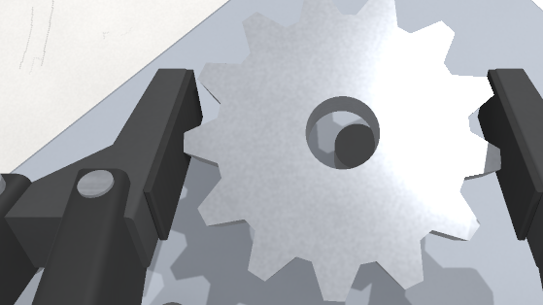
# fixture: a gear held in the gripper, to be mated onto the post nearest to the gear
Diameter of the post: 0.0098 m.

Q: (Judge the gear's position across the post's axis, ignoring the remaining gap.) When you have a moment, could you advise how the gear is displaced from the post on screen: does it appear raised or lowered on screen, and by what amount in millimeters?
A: Lowered, 1 mm
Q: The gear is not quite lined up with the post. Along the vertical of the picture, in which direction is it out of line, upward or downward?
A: Downward
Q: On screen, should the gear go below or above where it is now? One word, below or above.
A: above
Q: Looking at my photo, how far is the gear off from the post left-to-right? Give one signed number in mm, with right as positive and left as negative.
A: -4 mm
